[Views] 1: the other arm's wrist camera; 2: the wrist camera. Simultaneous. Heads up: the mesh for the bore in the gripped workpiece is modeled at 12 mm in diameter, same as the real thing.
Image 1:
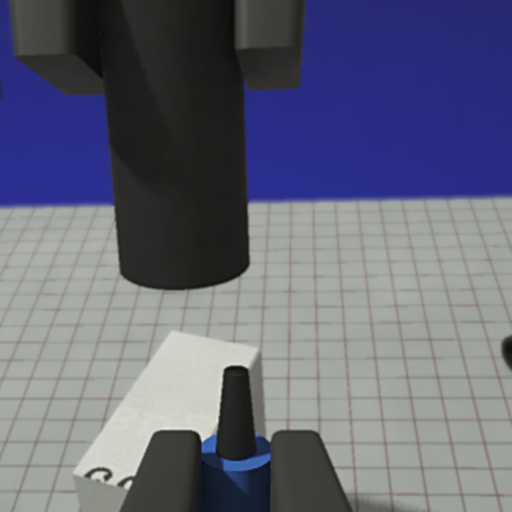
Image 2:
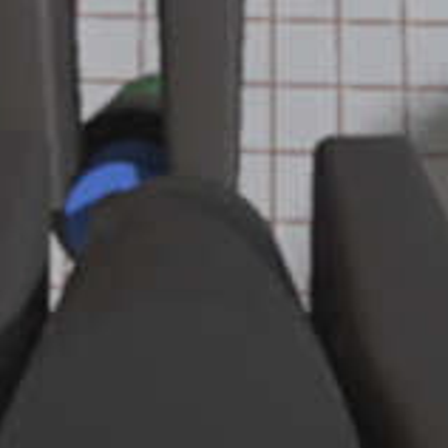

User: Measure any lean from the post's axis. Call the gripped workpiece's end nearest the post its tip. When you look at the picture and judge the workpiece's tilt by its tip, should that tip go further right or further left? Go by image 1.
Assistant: The tip should go further left.
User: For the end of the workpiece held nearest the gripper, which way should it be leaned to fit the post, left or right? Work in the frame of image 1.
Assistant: right
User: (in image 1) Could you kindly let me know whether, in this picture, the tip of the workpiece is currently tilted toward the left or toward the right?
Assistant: The tip is tilted toward the right.
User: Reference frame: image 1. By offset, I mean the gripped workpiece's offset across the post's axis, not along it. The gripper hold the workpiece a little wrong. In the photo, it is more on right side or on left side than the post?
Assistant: Left side
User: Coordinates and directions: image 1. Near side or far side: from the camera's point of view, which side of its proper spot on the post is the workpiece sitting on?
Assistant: Far side
